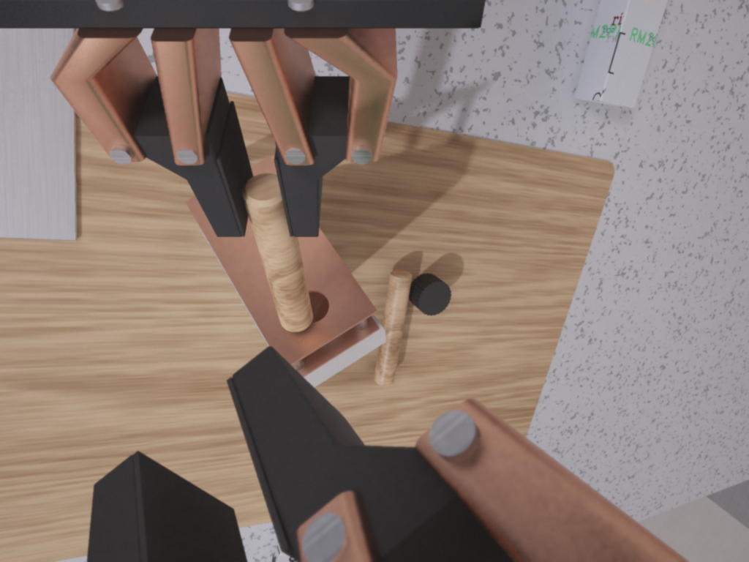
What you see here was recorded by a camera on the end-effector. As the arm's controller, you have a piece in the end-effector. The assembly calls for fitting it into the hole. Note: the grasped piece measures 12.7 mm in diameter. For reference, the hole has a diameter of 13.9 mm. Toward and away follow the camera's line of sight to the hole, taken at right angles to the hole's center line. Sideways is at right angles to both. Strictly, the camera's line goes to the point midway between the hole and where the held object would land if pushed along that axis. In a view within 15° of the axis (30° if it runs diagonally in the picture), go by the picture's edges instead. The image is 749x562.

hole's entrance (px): [311, 306]
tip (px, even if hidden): [296, 319]
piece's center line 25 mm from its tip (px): [288, 283]
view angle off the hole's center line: 23 degrees
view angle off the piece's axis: 31 degrees
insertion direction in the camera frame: [0.05, 0.41, 0.91]
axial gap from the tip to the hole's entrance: 3 mm
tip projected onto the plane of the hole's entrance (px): [298, 321]

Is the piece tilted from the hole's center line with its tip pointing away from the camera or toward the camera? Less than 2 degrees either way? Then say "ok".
toward

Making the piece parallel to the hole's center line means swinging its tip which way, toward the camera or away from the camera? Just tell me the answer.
away

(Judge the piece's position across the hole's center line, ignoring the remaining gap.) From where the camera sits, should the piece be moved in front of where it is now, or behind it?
behind

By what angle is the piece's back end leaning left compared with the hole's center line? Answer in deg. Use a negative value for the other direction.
-7

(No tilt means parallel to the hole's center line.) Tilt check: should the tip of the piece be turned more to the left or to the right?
right
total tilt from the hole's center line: 10 degrees
